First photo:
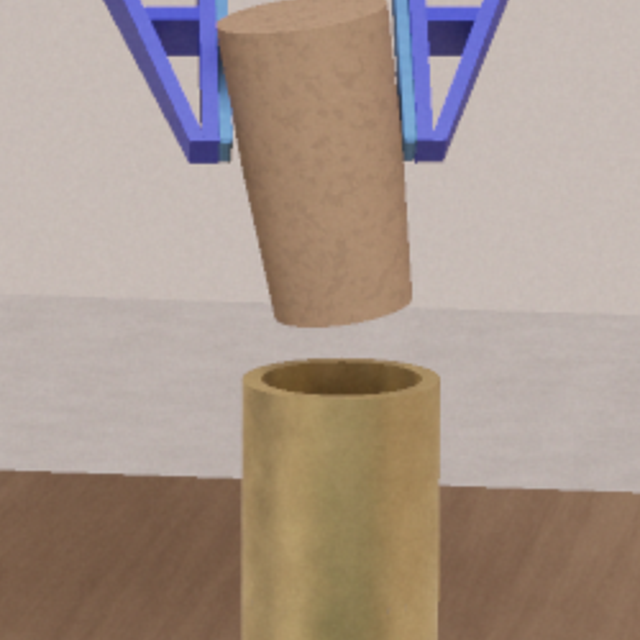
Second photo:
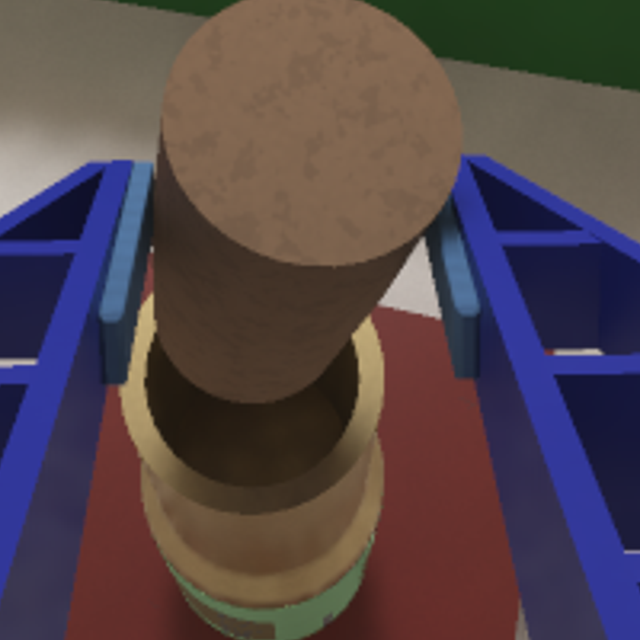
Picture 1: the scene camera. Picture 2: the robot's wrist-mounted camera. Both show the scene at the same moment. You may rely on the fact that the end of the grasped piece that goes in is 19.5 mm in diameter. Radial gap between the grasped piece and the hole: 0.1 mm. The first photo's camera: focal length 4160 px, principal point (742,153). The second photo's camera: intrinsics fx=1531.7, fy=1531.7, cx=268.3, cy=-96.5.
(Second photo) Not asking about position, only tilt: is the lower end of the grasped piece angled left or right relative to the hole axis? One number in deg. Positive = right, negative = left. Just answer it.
-8
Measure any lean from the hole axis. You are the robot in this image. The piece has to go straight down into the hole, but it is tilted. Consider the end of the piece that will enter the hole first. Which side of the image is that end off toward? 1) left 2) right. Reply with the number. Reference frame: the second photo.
1
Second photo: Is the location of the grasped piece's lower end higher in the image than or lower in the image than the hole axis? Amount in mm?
higher, 3.5 mm
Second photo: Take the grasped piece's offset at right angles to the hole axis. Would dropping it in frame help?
Yes
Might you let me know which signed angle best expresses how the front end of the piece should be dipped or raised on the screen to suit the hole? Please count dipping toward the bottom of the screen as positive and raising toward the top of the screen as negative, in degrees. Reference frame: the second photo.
-3°
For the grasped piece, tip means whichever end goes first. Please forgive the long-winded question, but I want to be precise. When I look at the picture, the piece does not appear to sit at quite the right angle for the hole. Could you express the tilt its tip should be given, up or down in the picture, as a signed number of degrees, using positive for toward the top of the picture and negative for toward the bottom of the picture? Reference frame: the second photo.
+3°
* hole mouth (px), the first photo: (341,378)
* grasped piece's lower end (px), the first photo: (343,307)
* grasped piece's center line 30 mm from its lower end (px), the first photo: (309,68)
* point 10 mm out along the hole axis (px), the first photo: (342,298)
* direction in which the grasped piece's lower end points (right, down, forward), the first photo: [0.11, 0.97, 0.23]
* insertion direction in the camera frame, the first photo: [-0.02, 0.99, 0.16]
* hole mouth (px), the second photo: (251,374)
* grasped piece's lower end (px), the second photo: (249,305)
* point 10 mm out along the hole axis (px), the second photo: (248,345)
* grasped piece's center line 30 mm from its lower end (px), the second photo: (299,162)
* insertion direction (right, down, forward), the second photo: [0.02, 0.51, 0.86]
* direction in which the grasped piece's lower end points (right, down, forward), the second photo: [-0.13, 0.56, 0.82]
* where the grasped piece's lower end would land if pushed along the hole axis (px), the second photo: (252,335)
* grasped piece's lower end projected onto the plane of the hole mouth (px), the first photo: (343,384)
